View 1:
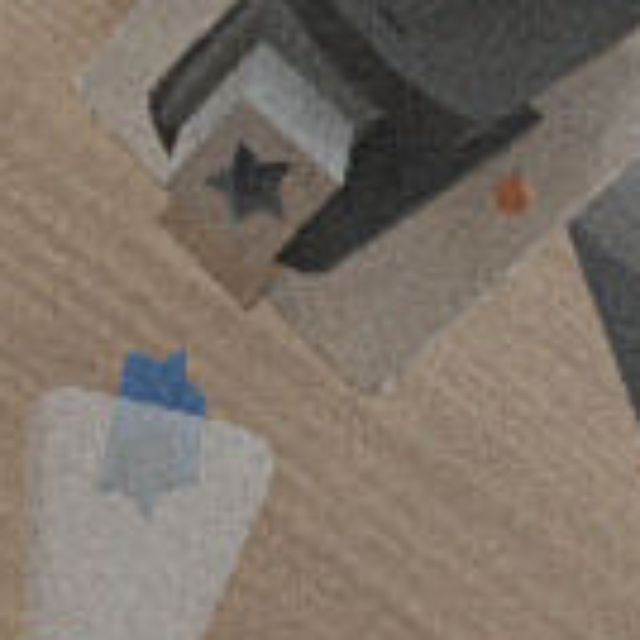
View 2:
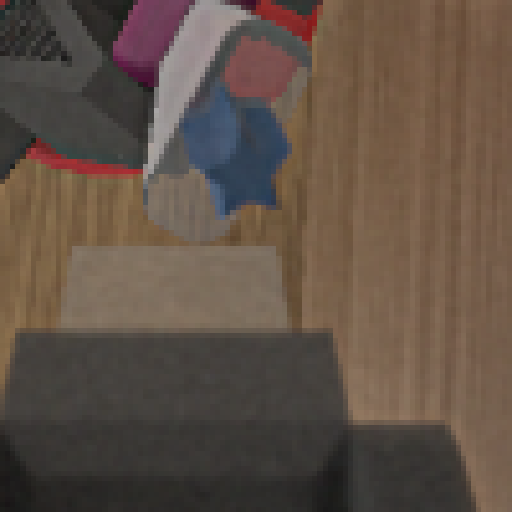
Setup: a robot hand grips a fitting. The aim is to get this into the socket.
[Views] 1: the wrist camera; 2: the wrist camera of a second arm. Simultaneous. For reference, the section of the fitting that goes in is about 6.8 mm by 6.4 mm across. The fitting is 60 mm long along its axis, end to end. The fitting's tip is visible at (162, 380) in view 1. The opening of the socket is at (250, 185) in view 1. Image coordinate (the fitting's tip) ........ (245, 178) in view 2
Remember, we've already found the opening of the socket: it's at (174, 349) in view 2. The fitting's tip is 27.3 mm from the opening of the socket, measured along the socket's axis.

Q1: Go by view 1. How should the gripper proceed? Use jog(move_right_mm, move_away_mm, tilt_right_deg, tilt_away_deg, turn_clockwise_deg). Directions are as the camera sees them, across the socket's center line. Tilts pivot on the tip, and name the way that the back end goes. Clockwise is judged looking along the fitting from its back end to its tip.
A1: jog(2.1, -4.2, -3, 3, 28)
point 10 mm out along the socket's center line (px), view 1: (235, 237)
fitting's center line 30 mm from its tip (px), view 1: (120, 589)
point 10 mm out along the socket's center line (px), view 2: (174, 276)
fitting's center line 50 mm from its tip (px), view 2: (187, 22)
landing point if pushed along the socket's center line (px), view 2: (268, 347)
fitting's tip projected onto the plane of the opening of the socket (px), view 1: (210, 225)
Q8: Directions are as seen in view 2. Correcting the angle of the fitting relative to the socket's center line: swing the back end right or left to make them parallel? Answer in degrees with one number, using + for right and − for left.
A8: 4
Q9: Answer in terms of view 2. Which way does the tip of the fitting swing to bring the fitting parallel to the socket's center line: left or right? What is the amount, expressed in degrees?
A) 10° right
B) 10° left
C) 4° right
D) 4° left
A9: D
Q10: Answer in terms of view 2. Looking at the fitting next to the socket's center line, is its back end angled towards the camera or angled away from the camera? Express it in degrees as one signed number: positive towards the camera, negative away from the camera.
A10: -1
